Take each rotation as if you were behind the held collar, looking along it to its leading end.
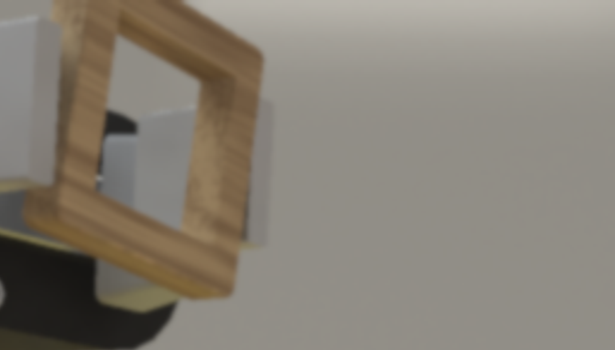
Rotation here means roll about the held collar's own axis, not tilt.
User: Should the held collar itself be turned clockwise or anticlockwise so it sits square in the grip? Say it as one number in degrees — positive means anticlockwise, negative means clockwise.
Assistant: -7.0
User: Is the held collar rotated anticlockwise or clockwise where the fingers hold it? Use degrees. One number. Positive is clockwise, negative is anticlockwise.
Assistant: -7.0
